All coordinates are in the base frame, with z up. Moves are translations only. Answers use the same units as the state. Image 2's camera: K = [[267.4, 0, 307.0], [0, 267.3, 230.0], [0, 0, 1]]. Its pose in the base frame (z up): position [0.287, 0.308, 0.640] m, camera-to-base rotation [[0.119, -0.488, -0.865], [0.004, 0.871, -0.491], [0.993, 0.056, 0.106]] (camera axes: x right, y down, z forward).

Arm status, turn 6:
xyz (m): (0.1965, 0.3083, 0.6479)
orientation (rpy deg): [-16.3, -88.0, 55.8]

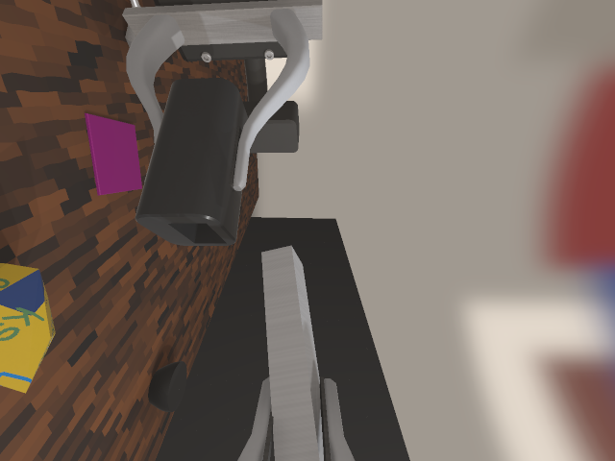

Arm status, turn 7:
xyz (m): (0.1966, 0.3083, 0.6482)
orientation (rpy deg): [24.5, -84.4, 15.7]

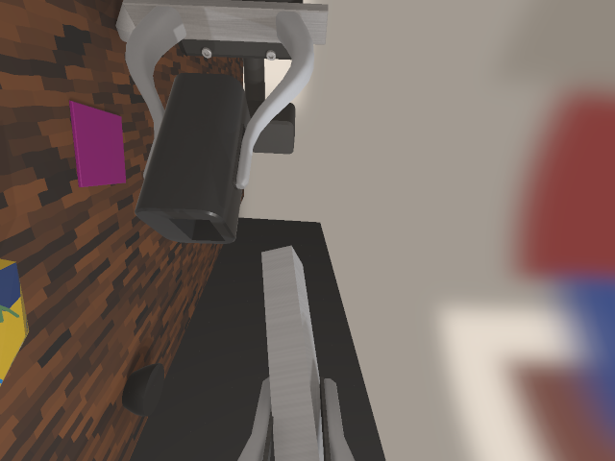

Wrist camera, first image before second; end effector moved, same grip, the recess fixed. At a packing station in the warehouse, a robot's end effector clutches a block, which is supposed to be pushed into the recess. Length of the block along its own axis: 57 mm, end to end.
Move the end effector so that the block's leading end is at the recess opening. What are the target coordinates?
(0.2026, 0.3023, 0.6199)

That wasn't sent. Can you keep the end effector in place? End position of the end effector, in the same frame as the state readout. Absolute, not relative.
(0.1966, 0.3083, 0.6482)
